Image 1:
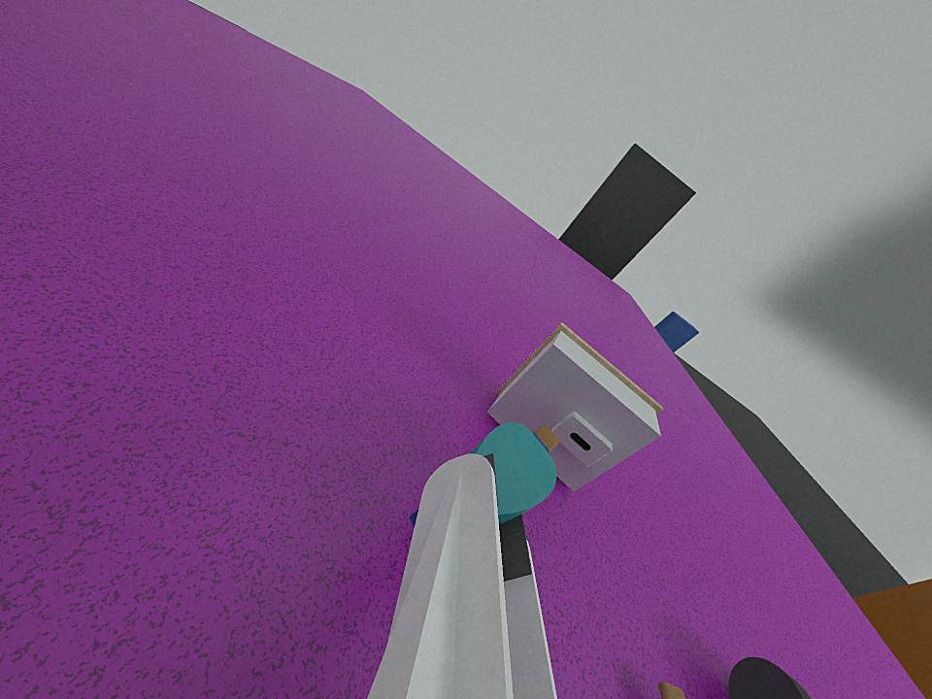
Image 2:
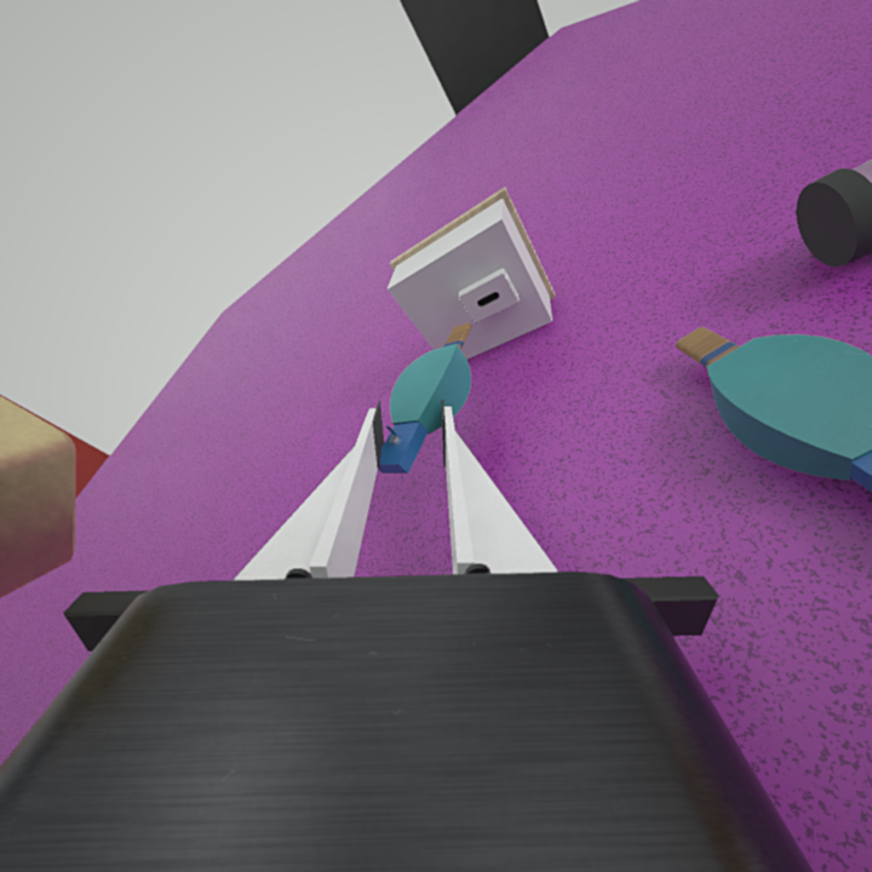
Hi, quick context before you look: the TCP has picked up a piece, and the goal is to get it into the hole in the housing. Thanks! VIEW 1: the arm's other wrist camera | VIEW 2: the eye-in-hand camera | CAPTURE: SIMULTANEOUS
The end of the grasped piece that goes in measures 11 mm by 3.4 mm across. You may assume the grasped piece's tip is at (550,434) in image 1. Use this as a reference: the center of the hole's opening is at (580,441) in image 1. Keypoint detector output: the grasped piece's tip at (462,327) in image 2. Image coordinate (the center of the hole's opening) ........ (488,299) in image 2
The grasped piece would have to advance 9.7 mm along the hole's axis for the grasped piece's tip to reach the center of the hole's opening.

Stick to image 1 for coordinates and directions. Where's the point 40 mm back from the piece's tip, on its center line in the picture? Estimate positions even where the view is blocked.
(511,467)
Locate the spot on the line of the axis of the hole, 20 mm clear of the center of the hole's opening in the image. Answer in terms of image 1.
(575,467)
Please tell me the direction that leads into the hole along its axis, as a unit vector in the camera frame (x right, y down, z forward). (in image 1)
[0.41, -0.31, 0.86]
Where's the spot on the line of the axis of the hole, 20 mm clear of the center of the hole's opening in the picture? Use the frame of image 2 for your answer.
(486,322)
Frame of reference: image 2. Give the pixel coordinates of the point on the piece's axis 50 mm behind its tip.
(424,401)
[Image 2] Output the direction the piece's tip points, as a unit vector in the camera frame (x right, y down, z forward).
[0.36, -0.78, 0.51]
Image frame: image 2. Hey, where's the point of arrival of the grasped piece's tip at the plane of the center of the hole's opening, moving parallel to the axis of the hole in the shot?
(464,316)
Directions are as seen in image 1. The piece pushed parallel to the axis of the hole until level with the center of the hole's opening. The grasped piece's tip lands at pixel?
(553,423)
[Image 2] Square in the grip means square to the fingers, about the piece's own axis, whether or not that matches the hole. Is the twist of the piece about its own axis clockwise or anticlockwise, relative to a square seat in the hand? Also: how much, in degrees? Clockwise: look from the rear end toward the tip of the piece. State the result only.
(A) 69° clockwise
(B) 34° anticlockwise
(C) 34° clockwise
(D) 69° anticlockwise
B
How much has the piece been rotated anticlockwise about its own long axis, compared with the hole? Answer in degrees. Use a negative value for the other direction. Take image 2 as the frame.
-1
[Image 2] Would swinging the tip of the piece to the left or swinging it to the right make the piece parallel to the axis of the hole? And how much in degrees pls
Left, 14°
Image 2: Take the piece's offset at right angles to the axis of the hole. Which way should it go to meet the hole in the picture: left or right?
Right
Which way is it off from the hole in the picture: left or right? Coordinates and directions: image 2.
Left
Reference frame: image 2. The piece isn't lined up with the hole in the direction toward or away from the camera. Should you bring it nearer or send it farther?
Nearer
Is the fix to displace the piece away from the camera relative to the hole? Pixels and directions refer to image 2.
No
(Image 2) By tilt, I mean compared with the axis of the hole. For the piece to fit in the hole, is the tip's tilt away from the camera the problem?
No
